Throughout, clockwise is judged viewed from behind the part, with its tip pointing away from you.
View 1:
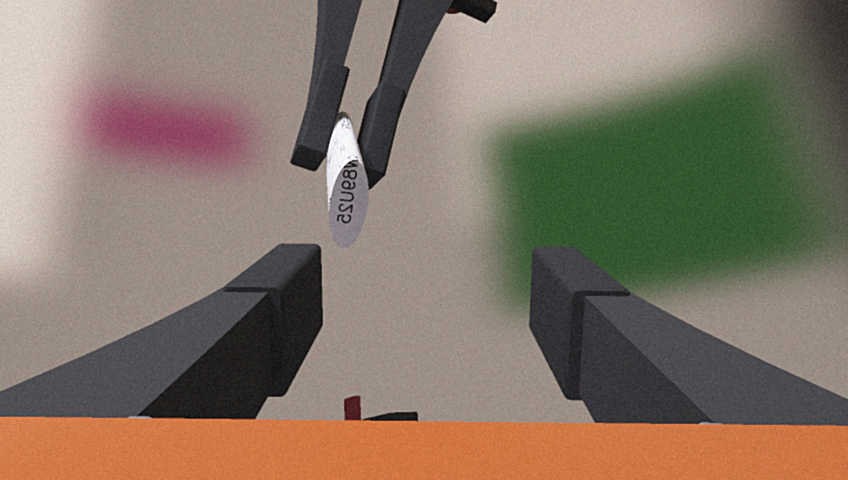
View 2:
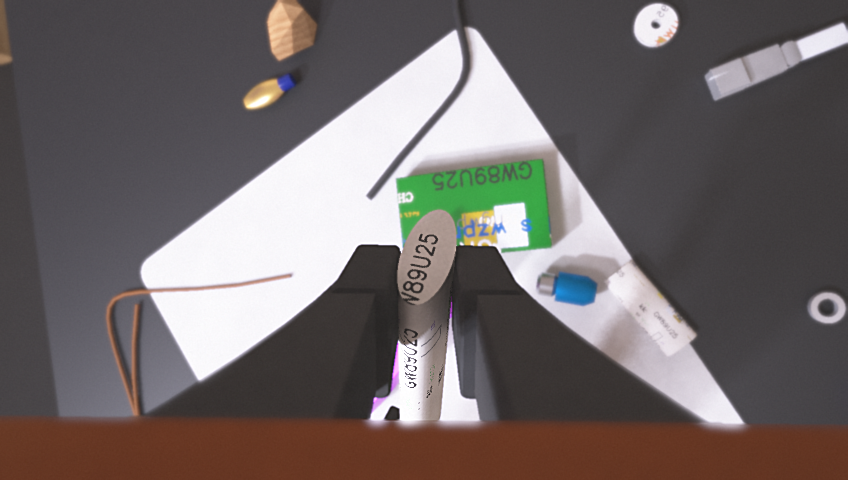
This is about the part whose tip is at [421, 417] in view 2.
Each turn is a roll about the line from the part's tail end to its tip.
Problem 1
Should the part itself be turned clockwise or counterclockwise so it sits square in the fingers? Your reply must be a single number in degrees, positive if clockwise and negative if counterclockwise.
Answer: -13
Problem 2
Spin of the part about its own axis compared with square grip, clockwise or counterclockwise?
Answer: clockwise
